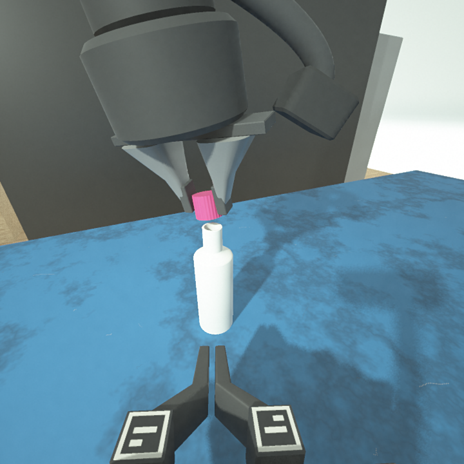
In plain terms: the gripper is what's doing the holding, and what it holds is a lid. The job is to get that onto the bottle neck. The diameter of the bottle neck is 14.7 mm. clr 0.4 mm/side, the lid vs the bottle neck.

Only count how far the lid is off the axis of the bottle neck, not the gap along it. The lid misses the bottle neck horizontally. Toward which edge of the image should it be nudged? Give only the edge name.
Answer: right
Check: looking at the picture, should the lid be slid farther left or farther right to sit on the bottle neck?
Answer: Farther right
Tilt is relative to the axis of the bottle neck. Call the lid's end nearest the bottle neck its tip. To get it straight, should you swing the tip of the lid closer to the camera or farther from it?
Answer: farther
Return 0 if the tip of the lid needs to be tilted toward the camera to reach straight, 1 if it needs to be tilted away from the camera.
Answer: 1
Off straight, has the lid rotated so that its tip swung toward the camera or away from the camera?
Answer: Toward the camera
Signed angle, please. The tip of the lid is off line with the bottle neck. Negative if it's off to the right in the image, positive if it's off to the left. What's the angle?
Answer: -7°
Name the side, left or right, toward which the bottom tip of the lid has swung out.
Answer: right
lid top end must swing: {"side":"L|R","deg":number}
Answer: {"side":"R","deg":7}
